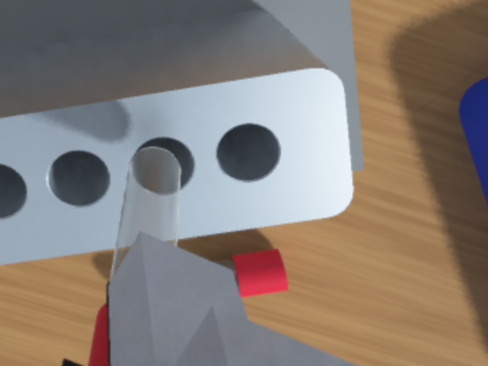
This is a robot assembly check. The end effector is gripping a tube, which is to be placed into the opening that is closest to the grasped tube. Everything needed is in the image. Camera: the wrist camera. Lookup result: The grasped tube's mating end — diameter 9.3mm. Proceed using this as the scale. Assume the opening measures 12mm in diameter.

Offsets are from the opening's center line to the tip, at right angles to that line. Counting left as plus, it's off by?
1.4 mm
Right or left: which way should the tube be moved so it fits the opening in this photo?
right
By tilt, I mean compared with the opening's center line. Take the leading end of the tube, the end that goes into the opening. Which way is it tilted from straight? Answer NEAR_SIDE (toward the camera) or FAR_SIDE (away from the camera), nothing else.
NEAR_SIDE
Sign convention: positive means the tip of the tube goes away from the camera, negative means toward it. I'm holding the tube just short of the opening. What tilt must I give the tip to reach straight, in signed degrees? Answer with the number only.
12
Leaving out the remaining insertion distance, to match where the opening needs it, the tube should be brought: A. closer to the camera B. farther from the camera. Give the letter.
B
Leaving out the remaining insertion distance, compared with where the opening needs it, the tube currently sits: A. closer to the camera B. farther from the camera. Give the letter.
A
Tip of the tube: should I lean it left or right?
Left.
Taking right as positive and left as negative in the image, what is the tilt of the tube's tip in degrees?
10°
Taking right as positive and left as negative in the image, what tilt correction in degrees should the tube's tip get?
-10°
